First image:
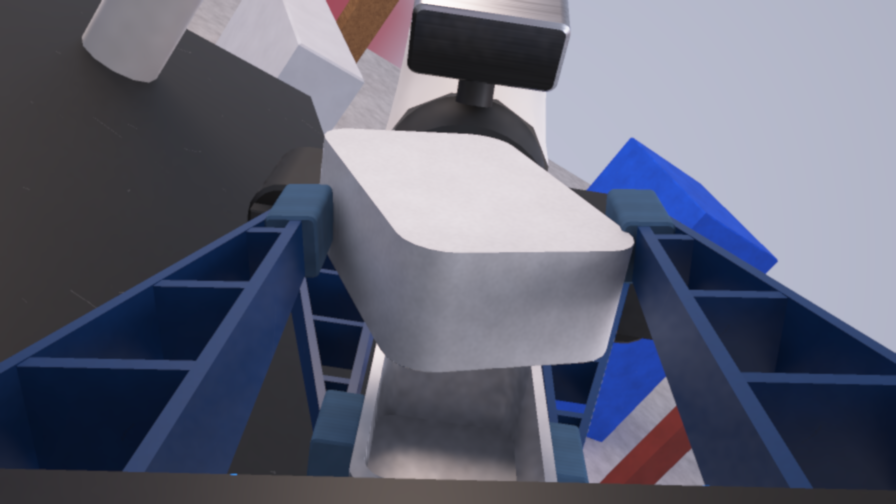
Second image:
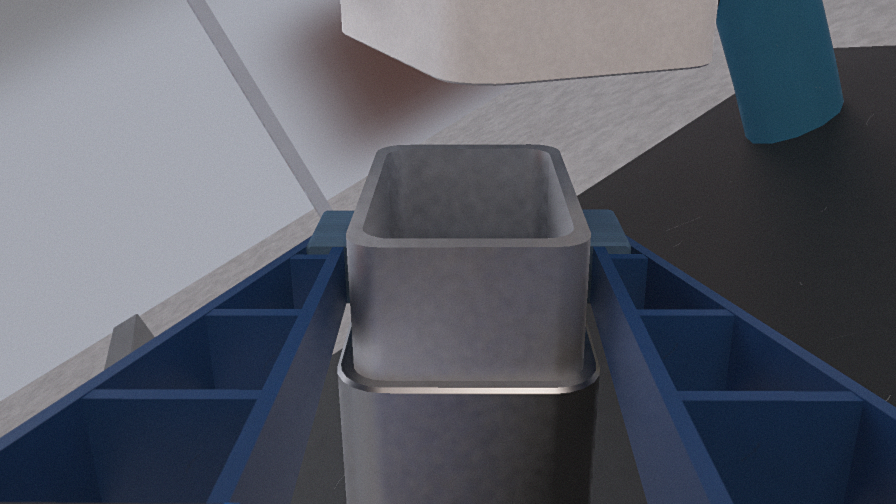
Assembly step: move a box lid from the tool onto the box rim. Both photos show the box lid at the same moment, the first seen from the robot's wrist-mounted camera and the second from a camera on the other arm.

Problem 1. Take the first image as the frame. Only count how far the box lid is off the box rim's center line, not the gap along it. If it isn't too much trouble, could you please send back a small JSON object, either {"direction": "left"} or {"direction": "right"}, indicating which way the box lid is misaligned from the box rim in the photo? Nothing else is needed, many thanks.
{"direction": "left"}
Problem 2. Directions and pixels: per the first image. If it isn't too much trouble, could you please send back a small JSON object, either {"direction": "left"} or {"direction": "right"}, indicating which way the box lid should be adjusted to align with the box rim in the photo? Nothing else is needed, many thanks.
{"direction": "right"}
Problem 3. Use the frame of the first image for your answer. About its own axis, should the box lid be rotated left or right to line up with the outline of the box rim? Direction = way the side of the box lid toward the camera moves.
left
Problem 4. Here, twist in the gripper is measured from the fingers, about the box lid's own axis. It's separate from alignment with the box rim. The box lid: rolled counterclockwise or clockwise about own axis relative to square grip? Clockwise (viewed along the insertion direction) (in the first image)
counterclockwise
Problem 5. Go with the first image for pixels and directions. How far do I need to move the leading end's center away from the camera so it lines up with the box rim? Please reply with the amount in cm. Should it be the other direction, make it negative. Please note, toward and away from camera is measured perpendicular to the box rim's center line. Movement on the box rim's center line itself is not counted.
-0.31
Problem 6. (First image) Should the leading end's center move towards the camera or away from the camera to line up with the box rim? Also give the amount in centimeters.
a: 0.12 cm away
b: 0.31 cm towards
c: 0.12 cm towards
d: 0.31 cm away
b
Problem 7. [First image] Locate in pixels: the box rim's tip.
[457, 406]
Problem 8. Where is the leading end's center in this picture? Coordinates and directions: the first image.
[447, 282]
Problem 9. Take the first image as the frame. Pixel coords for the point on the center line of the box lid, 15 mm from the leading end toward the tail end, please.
[460, 208]
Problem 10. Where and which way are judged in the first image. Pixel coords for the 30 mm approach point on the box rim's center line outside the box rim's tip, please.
[483, 267]
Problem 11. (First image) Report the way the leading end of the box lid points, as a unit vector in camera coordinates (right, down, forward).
[-0.15, 0.91, 0.39]
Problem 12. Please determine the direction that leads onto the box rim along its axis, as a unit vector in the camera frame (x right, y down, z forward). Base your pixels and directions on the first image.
[-0.15, 0.91, 0.39]
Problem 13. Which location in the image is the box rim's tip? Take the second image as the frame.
[467, 186]
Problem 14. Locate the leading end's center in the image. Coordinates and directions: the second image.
[504, 45]
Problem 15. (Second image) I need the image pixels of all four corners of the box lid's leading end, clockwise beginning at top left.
[333, 29], [533, 17], [734, 65], [457, 90]
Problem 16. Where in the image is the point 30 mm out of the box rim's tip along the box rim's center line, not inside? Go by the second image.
[467, 5]
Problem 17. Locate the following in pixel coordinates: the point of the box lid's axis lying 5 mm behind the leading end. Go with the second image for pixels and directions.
[505, 11]
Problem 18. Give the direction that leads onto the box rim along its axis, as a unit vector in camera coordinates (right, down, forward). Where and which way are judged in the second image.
[0.01, 0.93, 0.38]
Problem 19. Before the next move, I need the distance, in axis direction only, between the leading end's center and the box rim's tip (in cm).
2.43
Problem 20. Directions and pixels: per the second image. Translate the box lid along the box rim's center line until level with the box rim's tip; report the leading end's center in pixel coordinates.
[502, 192]
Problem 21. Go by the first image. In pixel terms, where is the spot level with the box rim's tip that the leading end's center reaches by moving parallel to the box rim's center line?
[429, 392]
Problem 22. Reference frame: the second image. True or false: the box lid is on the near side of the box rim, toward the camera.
True
